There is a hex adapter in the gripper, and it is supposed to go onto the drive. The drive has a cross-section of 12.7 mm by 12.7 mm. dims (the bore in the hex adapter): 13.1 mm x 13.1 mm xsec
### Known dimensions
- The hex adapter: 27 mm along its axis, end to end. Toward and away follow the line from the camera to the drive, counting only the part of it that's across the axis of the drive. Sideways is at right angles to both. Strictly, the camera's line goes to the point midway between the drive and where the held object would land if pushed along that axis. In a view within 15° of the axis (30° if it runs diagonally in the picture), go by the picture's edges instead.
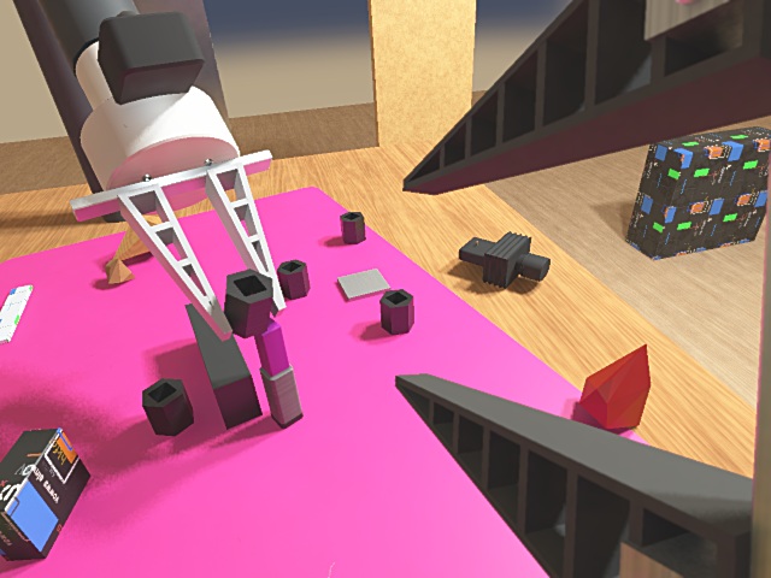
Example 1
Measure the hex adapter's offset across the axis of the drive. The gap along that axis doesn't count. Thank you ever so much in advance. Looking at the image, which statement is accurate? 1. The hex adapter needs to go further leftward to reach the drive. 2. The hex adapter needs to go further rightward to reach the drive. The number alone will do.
2

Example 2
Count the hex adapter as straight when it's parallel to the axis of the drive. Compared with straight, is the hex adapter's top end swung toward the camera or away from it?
The top end is swung toward the camera.

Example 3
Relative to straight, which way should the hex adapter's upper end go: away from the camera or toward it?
Its upper end should go away from the camera.

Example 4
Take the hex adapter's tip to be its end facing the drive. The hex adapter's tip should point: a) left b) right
b

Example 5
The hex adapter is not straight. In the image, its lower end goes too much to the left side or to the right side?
left

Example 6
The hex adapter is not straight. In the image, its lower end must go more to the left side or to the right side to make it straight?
right
